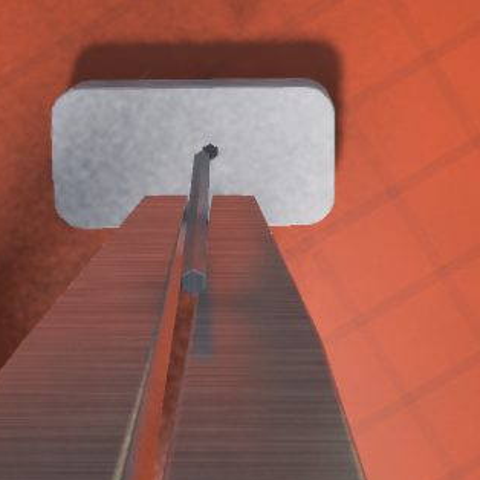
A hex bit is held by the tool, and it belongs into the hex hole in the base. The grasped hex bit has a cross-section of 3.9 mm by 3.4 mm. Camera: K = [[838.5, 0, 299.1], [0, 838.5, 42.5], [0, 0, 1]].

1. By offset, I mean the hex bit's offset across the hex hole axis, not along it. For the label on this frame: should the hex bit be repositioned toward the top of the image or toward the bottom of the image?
Bottom
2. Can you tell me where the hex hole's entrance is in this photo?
(210, 152)
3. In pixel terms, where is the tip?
(202, 158)
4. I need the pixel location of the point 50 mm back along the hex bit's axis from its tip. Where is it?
(196, 232)
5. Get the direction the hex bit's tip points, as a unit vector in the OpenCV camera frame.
[-0.10, -0.10, 0.99]
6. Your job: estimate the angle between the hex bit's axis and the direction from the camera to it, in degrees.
14 degrees
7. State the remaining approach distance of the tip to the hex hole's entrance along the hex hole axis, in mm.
Unclear when looking along the axis: probably 3 to 25 mm. A side view would settle it.
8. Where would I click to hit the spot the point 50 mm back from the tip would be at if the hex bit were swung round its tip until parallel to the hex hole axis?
(177, 232)
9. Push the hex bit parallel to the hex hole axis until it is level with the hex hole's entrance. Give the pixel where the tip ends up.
(209, 137)
